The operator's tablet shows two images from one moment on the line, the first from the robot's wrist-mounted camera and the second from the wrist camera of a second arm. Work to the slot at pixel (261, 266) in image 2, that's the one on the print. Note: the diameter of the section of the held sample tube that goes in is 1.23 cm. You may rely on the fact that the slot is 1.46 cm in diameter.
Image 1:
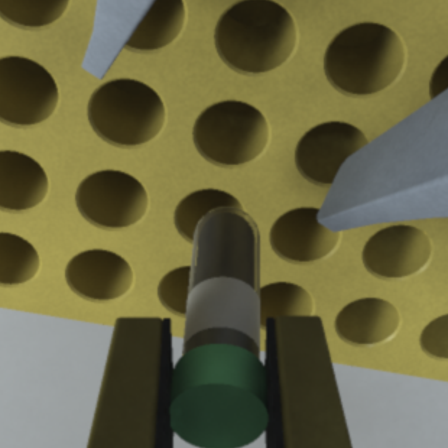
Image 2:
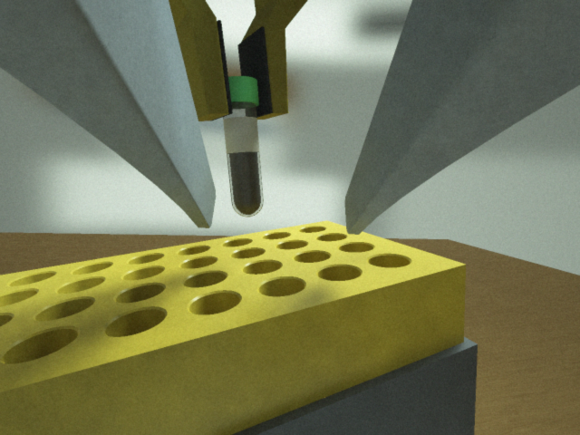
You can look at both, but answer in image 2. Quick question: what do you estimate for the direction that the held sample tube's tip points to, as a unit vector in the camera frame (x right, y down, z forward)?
[0.07, 0.98, 0.17]

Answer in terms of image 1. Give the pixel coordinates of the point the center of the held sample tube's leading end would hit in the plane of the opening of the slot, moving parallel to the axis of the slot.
(228, 168)

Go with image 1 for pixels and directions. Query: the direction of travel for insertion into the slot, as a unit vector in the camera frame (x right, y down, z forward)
[0.01, -0.64, 0.77]

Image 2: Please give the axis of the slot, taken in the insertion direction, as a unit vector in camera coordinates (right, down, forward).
[0.08, 0.98, 0.19]

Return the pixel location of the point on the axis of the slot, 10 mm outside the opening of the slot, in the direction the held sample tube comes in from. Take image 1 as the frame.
(231, 161)

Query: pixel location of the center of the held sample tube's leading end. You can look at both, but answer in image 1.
(227, 220)

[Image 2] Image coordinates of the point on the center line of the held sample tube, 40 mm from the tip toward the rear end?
(239, 109)

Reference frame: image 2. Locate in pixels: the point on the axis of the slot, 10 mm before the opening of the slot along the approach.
(259, 241)

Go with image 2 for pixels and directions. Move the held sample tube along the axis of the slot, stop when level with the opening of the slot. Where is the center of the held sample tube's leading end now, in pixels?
(253, 261)

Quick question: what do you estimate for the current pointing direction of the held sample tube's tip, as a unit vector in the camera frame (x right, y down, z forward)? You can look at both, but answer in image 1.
[0.03, -0.65, 0.76]

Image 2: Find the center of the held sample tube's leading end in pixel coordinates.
(249, 216)

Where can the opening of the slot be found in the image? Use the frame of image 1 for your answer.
(232, 134)

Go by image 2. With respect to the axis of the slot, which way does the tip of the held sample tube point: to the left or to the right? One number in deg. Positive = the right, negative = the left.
-1

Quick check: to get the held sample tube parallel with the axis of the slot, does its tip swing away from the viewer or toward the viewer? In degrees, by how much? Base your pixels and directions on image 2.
away, 1 degree

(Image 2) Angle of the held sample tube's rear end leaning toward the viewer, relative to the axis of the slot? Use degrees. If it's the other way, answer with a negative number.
-1

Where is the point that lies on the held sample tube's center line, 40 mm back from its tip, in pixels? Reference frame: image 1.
(220, 371)

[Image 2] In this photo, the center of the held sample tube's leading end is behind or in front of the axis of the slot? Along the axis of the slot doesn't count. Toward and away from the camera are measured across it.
behind

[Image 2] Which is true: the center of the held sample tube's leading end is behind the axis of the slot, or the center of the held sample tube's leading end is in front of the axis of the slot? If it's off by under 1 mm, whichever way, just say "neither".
behind

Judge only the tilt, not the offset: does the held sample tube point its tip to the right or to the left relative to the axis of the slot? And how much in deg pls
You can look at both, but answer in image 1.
right, 1 degree

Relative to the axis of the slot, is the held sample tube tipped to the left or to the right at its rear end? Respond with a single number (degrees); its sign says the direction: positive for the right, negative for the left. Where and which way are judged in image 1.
-1
